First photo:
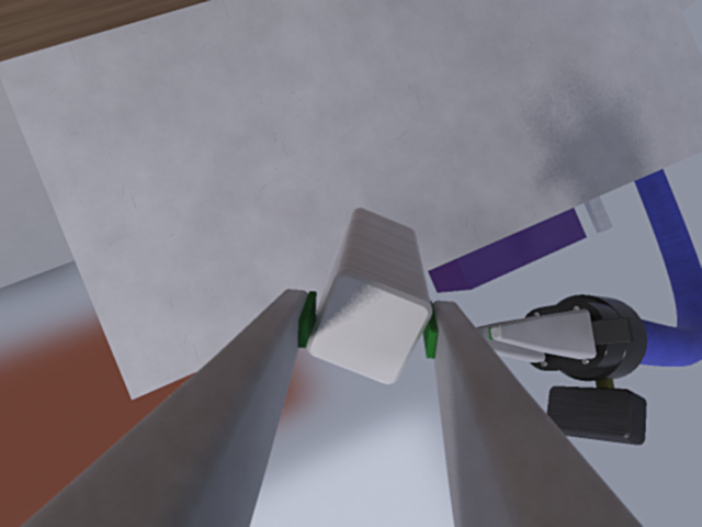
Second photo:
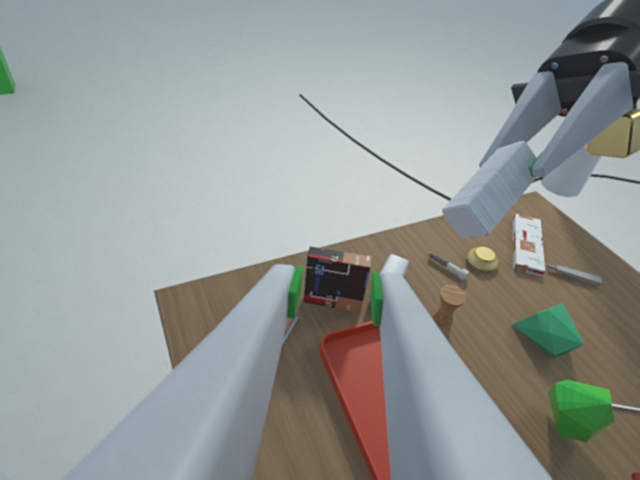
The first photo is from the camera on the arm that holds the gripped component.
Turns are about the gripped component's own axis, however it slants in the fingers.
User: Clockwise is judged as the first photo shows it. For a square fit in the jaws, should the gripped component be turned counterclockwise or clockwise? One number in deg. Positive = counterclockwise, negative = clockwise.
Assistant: 19
